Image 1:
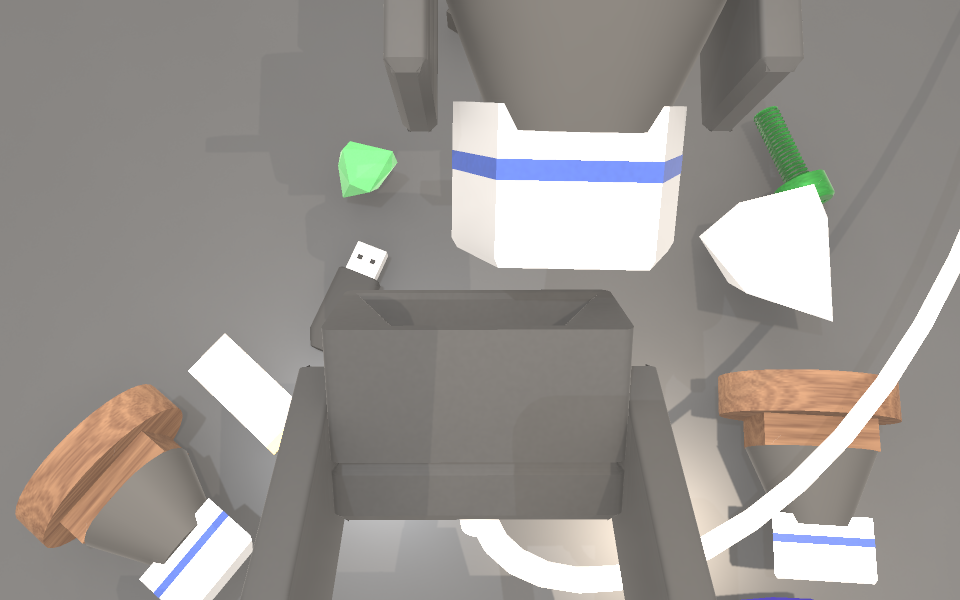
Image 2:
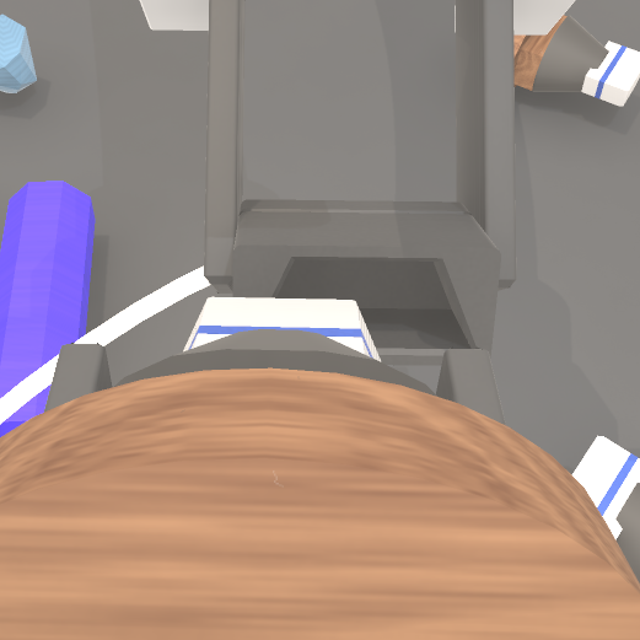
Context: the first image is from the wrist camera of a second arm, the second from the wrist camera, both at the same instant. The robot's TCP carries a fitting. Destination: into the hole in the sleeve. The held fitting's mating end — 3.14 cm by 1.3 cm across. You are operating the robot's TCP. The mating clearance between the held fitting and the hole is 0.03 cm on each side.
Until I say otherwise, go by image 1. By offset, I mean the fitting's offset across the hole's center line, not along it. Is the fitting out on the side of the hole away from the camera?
Yes

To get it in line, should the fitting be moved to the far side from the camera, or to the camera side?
To the camera side, 3.4 mm.

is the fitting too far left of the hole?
no

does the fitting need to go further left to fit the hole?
yes

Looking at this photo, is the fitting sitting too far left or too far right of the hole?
It's sitting too far right.
